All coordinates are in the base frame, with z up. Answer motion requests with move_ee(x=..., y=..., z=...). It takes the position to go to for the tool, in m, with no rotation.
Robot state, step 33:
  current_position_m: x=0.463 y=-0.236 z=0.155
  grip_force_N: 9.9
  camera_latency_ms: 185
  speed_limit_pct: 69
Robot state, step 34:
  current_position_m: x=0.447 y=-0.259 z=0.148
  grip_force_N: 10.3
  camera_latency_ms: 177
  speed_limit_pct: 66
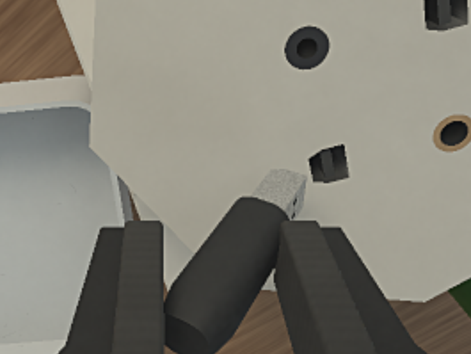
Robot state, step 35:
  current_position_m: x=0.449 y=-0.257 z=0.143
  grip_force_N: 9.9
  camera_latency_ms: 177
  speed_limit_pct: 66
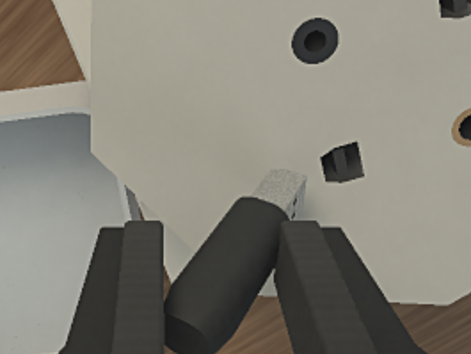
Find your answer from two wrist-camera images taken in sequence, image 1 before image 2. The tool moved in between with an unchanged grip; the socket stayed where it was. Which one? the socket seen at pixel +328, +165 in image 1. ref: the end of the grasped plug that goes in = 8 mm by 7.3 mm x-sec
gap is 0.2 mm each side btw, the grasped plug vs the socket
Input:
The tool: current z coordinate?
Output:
0.143

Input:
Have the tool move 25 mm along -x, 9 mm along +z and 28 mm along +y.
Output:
move_ee(x=0.424, y=-0.229, z=0.152)

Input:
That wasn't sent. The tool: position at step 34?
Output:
x=0.447 y=-0.259 z=0.148
